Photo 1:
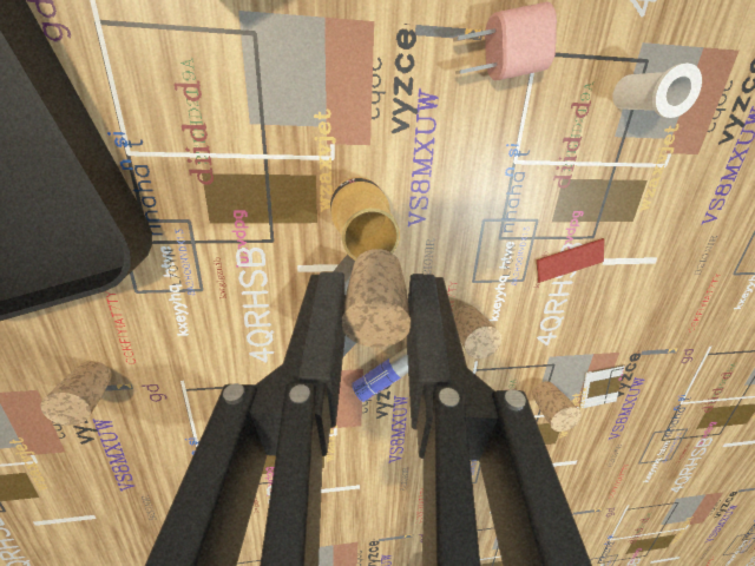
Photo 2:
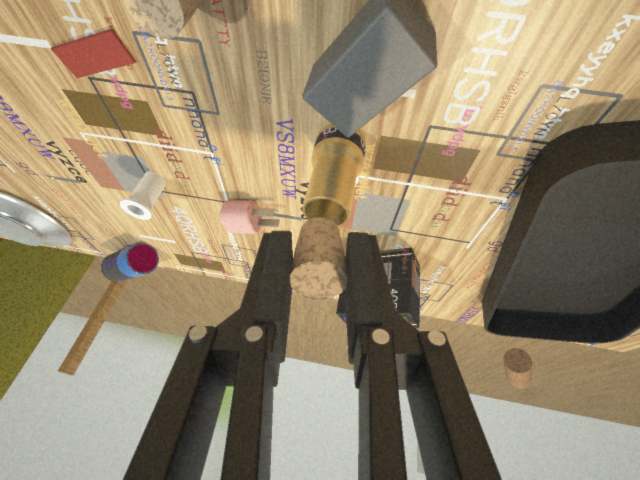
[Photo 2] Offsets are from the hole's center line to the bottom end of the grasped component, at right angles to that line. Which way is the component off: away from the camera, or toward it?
toward

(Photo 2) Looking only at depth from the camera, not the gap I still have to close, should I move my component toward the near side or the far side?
Toward the far side.

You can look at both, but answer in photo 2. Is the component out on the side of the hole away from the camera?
No

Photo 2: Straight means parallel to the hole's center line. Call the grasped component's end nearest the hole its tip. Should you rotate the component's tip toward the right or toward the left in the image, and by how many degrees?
Toward the right, 7.2°

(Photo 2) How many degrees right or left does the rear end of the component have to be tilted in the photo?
7.2° left.

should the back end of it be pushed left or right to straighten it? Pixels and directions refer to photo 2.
left

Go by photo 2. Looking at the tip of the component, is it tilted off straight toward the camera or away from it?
Away

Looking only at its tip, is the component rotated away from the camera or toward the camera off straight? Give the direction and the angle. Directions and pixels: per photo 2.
Away from the camera, 16.3°

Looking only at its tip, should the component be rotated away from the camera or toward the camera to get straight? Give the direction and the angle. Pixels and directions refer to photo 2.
Toward the camera, 16.3°
